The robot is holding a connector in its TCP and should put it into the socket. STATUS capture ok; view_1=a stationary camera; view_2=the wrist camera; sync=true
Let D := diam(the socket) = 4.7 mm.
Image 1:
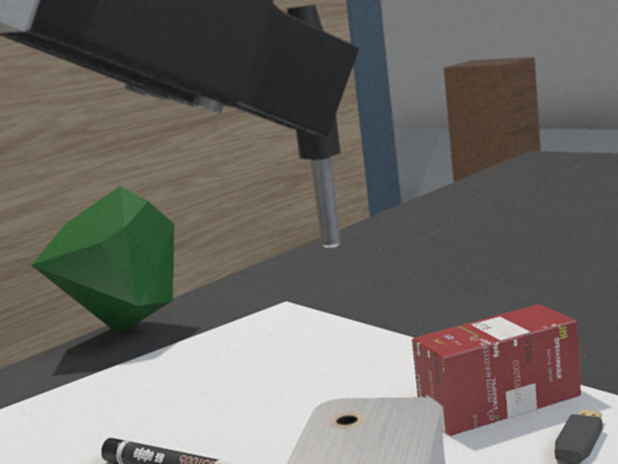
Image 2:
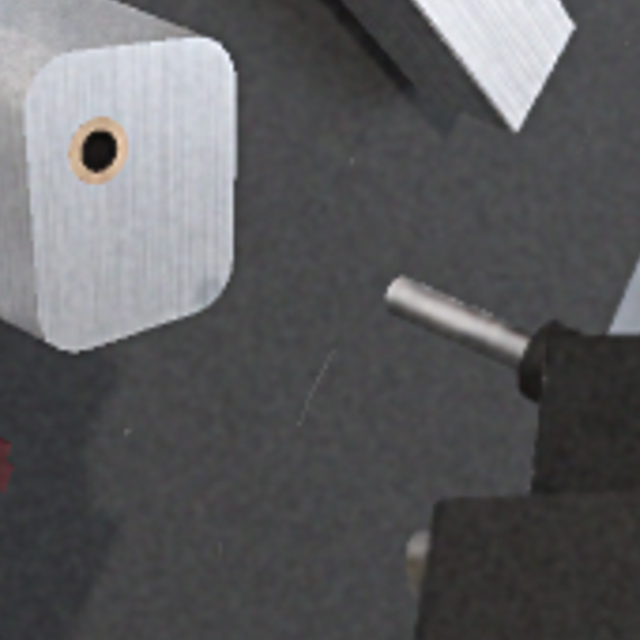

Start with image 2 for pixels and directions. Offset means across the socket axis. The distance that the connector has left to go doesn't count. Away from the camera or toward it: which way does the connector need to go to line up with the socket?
toward

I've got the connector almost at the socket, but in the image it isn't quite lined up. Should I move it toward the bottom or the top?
top

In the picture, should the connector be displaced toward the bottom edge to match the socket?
No

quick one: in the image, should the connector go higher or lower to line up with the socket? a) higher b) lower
a
